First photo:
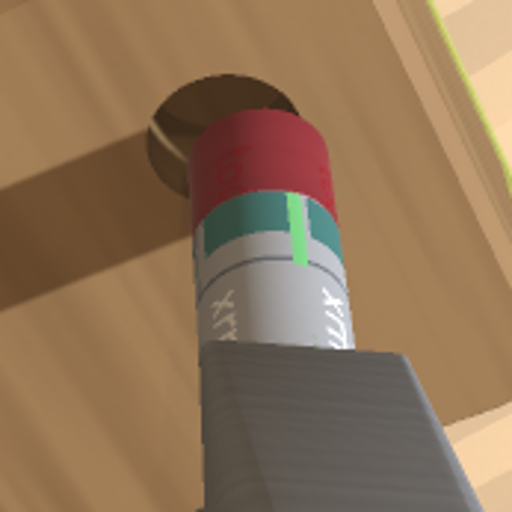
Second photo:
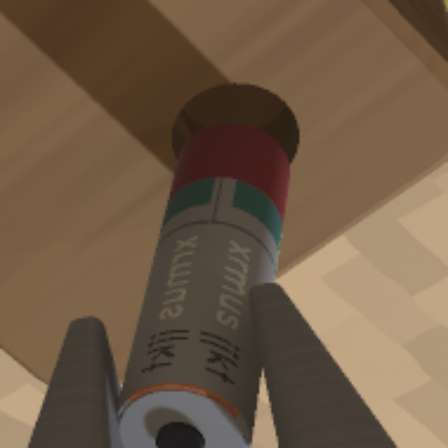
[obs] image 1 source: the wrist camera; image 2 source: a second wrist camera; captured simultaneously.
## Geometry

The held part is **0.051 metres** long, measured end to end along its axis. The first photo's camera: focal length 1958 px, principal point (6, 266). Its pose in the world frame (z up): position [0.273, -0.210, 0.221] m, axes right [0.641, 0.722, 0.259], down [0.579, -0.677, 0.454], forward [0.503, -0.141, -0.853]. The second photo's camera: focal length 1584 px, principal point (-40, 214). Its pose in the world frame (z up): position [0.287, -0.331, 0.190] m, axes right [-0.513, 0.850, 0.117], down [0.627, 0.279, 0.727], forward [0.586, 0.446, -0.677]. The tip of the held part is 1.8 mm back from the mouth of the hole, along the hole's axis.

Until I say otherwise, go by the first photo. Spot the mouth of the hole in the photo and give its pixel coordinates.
(224, 141)

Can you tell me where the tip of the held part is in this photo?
(257, 160)

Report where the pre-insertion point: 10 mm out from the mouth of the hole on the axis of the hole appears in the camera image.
(230, 197)

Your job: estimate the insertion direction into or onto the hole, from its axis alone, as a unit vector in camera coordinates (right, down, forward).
[0.03, -0.61, 0.79]

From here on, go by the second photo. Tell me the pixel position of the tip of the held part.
(233, 169)

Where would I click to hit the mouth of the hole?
(235, 138)

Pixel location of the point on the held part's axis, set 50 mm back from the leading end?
(181, 437)

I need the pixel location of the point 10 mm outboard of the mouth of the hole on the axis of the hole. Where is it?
(236, 180)

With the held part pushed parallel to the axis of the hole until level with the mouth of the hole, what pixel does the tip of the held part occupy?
(233, 161)

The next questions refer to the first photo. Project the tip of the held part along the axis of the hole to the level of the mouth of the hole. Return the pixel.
(256, 150)

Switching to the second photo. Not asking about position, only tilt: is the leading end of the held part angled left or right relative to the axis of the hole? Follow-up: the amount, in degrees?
right, 7°

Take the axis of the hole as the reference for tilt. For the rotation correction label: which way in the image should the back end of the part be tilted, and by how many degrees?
Right, 7°

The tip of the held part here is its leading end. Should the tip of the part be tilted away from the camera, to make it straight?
Yes

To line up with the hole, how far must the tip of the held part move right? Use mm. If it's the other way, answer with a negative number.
+0.3

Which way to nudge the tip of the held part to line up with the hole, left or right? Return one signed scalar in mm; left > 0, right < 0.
-0.3

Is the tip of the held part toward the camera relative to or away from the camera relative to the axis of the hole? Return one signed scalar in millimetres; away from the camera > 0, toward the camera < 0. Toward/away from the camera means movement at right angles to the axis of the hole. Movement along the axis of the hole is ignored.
+3.4

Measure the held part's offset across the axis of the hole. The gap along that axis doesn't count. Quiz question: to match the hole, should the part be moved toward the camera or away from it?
Toward it

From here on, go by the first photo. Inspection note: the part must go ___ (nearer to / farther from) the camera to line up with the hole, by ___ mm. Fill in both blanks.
Nearer to, 1.5 mm

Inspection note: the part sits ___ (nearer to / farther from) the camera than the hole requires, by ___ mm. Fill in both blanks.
Farther from, 1.5 mm
